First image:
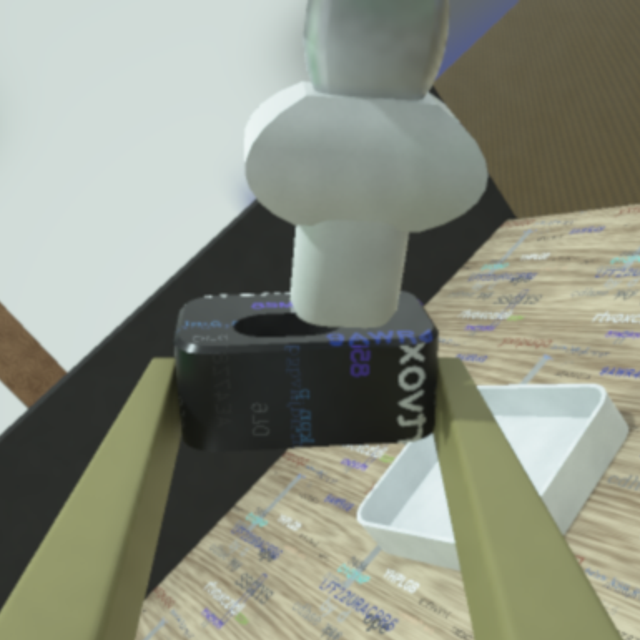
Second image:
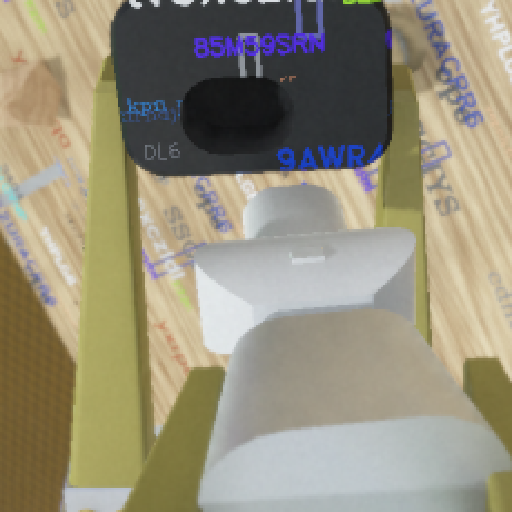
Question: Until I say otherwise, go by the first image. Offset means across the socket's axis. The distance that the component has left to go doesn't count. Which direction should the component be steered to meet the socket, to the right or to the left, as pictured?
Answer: It should be steered to the left.
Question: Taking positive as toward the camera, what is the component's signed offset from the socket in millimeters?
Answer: +14.1 mm
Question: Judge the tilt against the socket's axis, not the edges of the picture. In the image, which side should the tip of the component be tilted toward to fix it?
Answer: Right
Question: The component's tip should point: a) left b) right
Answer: b
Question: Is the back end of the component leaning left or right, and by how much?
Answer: Right, 6°
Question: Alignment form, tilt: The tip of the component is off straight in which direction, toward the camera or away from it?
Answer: The tip is off straight by 8° away from the camera.
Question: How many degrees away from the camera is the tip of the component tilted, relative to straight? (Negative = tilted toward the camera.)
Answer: 8°
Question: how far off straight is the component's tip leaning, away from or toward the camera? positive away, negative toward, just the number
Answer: +8°
